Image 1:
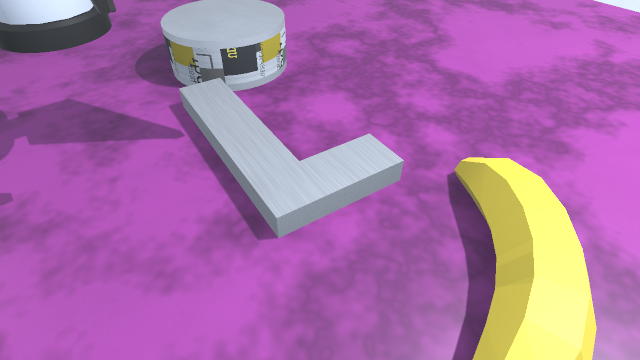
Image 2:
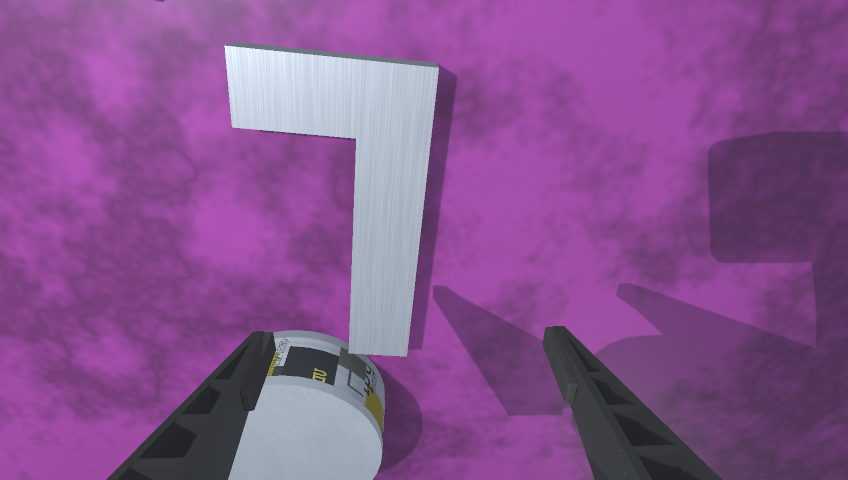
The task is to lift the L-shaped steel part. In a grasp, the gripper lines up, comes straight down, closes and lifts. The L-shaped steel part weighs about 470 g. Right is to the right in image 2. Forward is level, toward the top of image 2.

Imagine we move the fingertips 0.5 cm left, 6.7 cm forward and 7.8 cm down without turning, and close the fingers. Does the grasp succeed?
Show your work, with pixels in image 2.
Open fingertips: (288, 28) and (492, 28)
Their height above the table: 0.8 cm
Way in: clear.
Between the pads: nothing. They close 0.4 cm to the side of it.
Answer: No.
